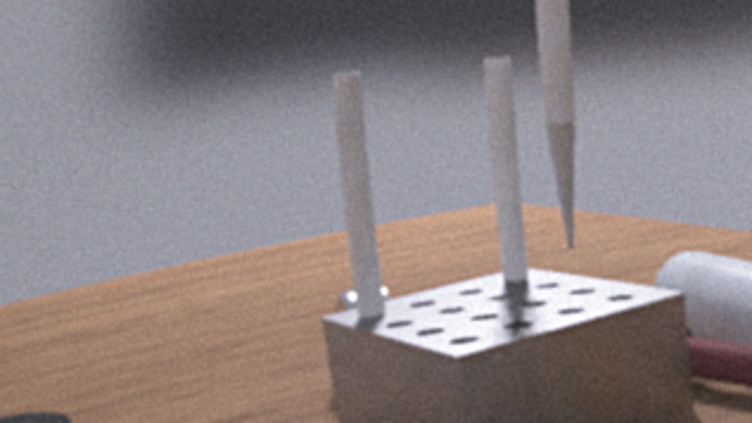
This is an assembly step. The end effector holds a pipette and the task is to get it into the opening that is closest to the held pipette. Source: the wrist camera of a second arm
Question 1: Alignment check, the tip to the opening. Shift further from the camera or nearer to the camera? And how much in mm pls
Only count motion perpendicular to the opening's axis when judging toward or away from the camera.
Hard to tell from this view: somewhere between 4.0 mm nearer and 10.0 mm further. A closer look or another angle would help.

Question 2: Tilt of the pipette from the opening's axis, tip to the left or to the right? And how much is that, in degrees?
Right, 0.4°

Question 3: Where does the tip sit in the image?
x=571, y=248

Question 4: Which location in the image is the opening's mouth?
x=571, y=310

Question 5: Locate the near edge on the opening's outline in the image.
x=571, y=314

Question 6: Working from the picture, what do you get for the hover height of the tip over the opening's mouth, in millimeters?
19.2 mm

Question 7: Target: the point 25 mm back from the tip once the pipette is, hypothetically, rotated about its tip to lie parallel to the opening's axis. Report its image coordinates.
x=564, y=165

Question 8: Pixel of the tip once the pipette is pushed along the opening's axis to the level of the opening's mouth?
x=577, y=310
